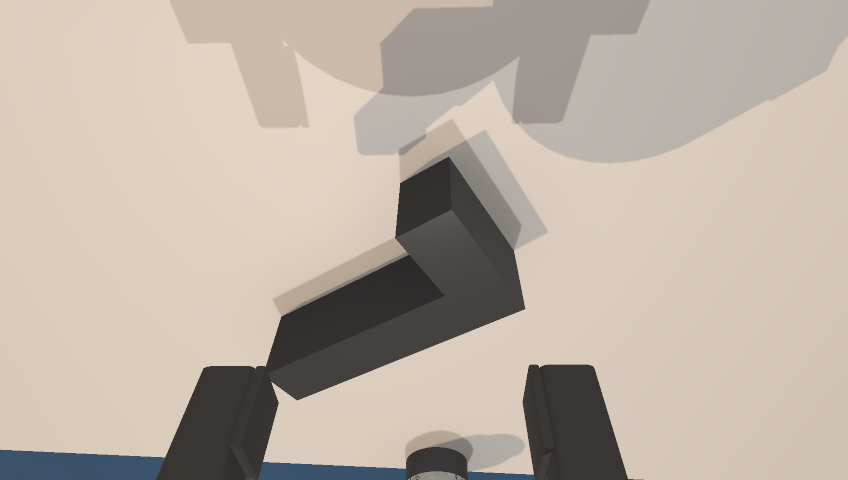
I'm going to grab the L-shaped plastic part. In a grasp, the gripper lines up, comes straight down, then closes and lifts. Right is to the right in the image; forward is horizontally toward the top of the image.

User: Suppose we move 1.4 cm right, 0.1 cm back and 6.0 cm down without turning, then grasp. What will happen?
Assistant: It's held firmly, and lifts cleanly.
